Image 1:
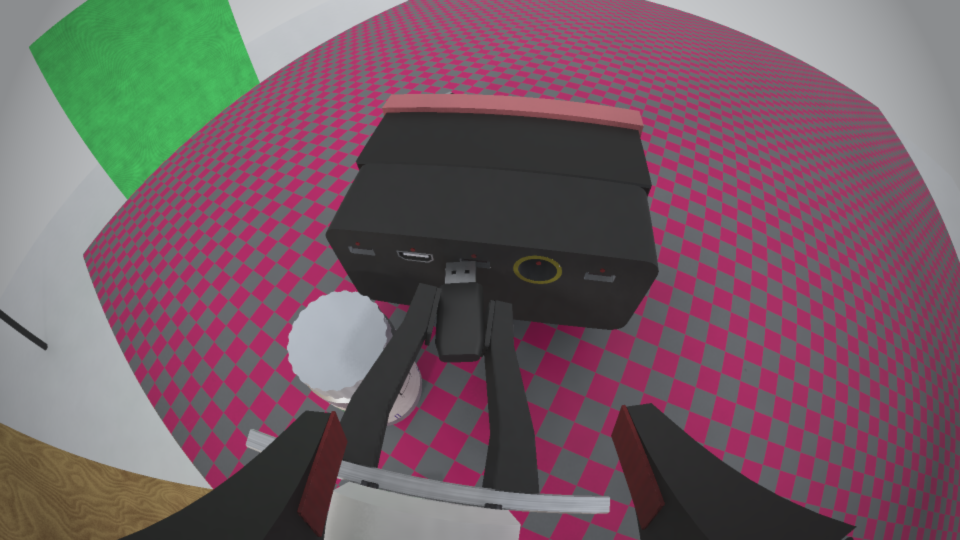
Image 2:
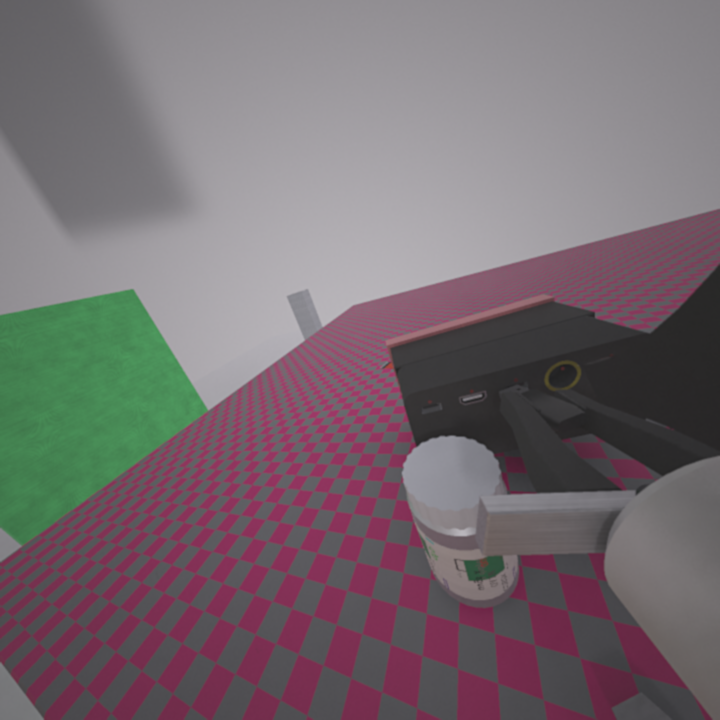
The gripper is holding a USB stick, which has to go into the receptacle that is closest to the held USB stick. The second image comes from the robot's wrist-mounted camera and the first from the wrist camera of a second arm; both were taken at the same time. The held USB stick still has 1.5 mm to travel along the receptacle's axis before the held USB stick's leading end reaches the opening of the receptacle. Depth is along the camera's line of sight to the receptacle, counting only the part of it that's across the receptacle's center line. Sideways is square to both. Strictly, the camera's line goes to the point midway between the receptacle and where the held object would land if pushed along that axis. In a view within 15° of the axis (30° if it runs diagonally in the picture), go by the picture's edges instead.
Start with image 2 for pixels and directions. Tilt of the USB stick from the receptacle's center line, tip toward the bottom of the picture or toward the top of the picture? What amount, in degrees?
13 deg down
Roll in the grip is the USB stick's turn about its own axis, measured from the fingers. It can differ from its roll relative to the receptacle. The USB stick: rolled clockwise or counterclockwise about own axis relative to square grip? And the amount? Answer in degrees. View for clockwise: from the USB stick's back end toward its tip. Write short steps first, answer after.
Across its tip, its midline runs from x=499, y=394 to x=517, y=387
Square in the fingers, that would run from x=498, y=392 to x=518, y=390
So it's rolled about 17° counterclockwise
Answer: 17 deg counterclockwise
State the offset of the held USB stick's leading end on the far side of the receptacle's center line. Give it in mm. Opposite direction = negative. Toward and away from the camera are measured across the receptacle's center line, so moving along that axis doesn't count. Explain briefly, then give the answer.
Image 2: tip at x=508, y=391, receptacle at x=516, y=387
Image 1: tip at x=461, y=265, receptacle at x=474, y=263
Let g be the gap along the axis, d the offset away from image 2's camera, and s the offset downward in image 2
s ≈ 4.6 mm
In image 2 it looks -1.2 mm out along the axis: 0.63 g + 0.78 d - 0.02 s = -1.2
In image 1 it looks -5.3 mm across the axis (right is positive): 0.66 d - 0.75 s = -5.3
Solving: g = 1.7 mm, d = -2.8 mm
Answer: -2.8
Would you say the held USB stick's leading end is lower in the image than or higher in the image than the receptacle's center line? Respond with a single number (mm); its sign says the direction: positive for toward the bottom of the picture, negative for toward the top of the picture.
4.6
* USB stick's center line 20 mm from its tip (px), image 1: x=460, y=305
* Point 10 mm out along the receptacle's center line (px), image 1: x=470, y=284
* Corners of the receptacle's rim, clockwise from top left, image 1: x=459, y=258, x=489, y=261, x=490, y=268, x=460, y=265
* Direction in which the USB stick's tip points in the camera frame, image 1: [-0.01, -0.75, 0.67]
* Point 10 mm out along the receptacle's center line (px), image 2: x=526, y=396
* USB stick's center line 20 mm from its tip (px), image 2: x=534, y=403
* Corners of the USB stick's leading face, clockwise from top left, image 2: x=498, y=391, x=517, y=384, x=518, y=391, x=500, y=398
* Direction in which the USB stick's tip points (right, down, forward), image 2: [-0.10, -0.20, 0.97]
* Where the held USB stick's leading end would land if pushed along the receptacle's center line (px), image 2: x=507, y=390
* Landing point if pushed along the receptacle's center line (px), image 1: x=462, y=262
